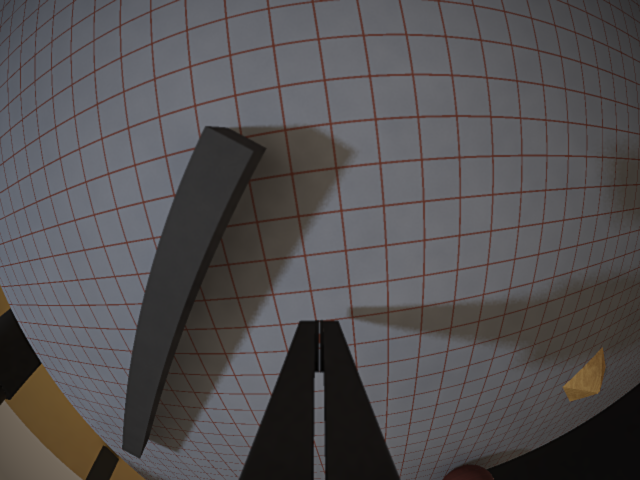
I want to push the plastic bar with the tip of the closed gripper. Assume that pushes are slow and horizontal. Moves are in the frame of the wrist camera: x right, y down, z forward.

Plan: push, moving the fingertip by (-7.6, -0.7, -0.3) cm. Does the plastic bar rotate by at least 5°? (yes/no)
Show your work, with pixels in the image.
The push goes from (319, 324) to (142, 300).
In the image, it goes mostly left.
The center of mass is at (150, 369).
The push's line passes above the center of mass.
Pushing left, above the center of mass, turns it counterclockwise.
Answer: yes

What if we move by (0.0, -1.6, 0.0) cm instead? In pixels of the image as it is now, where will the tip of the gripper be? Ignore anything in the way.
(319, 284)

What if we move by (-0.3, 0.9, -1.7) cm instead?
(310, 362)

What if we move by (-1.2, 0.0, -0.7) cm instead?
(285, 329)
